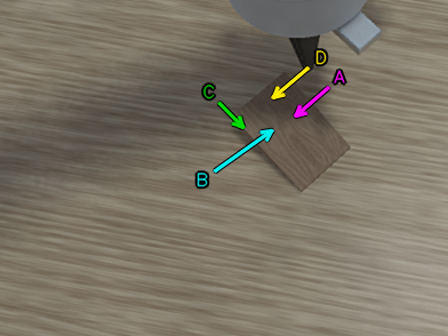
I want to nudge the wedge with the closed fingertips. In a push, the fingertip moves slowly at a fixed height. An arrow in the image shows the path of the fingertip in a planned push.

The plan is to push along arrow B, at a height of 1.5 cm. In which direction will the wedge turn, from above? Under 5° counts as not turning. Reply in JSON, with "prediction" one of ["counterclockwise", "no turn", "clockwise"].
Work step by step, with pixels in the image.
The push goes from (215, 170) to (271, 130).
In the image, it goes mostly right.
The center of mass is at (285, 126). Projected to the push's height, it's at (284, 121).
The push's line passes through the center of mass.
Pushing right, through the center of mass, slides it with almost no turn.
Answer: {"prediction": "no turn"}
